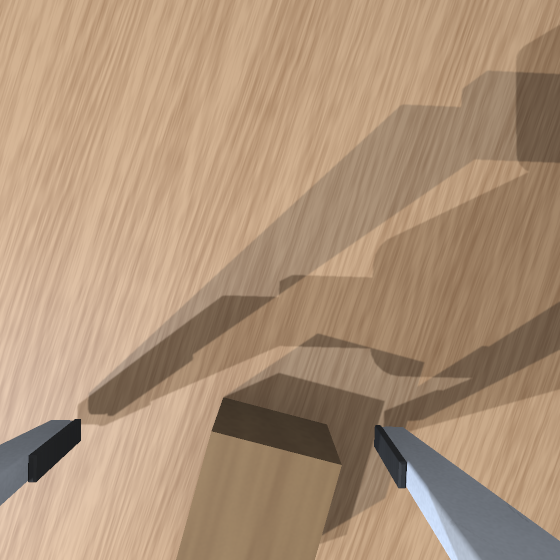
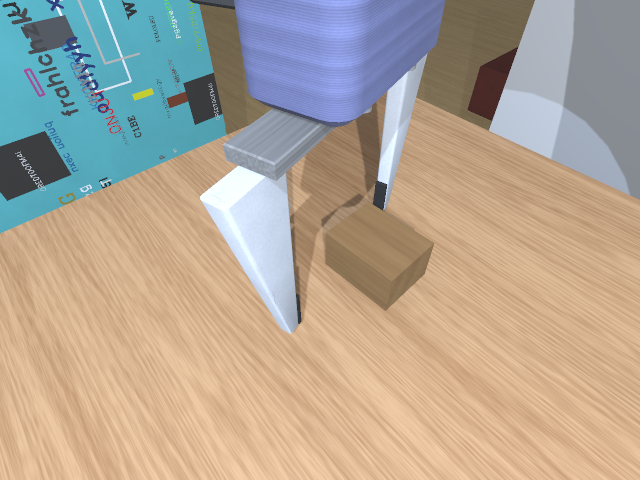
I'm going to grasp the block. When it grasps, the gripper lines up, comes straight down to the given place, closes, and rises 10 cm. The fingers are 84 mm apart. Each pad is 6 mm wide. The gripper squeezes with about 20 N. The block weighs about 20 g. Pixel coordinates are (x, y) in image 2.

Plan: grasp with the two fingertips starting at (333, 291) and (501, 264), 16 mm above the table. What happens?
It slips out as the fingers close.
